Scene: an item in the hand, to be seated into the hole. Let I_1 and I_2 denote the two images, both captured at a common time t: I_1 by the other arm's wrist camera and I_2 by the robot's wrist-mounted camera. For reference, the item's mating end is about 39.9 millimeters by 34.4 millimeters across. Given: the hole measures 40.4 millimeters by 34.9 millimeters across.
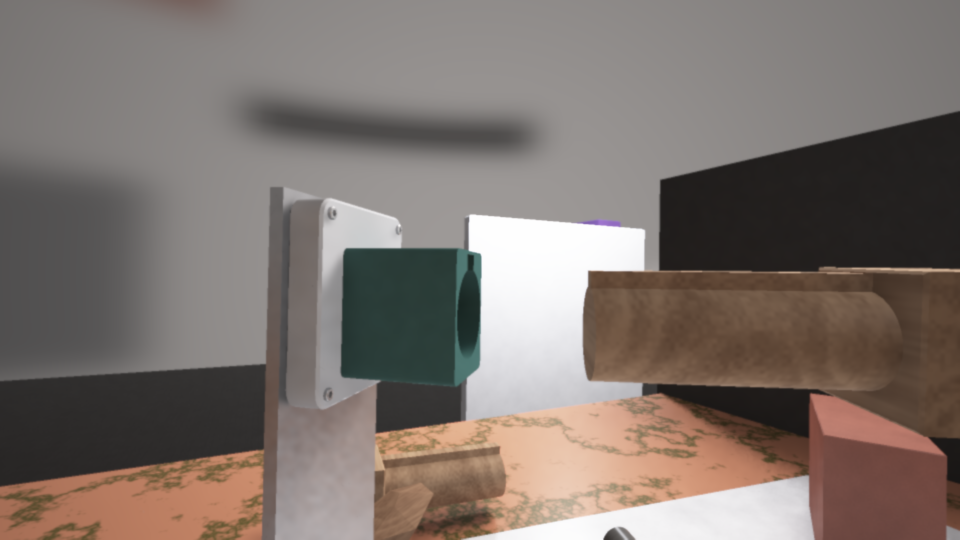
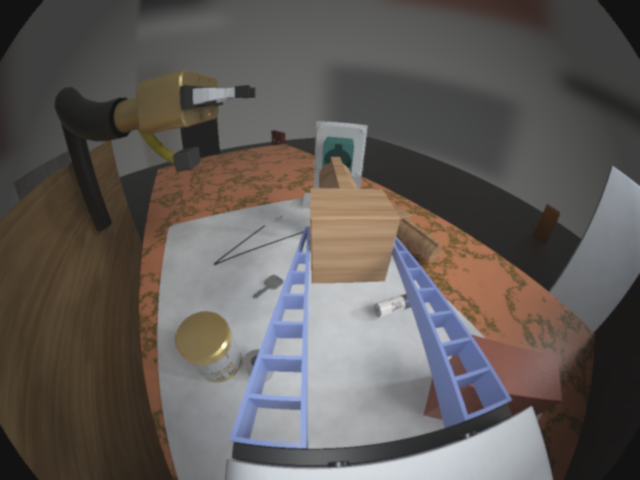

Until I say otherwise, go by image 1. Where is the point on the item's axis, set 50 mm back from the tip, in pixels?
(732, 336)
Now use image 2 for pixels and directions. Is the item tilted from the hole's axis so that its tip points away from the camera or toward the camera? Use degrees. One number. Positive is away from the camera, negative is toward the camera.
+1
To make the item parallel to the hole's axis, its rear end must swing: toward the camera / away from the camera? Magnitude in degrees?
away, 1°
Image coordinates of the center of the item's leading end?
(334, 177)
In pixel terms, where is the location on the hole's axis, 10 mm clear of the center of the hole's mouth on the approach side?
(336, 164)
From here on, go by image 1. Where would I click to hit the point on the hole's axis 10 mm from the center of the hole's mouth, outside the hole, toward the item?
(495, 314)
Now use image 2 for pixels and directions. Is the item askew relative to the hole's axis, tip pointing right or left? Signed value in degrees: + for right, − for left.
-8
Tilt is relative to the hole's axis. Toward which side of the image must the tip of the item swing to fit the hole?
Right
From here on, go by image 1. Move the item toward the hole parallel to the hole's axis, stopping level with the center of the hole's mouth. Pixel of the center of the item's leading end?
(469, 327)
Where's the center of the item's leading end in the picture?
(588, 332)
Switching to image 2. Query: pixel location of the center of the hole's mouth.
(337, 161)
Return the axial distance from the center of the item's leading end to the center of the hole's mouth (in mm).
44.8 mm
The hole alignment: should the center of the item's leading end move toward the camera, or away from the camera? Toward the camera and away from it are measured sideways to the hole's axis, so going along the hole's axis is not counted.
toward
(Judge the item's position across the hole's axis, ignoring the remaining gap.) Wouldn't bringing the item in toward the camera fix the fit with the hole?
Yes
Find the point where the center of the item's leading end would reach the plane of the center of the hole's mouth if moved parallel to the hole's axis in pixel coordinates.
(336, 165)
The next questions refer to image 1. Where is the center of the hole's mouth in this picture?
(469, 313)
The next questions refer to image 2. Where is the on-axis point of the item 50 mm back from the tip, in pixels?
(339, 195)
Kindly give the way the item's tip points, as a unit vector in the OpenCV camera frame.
[-0.02, -0.58, 0.81]
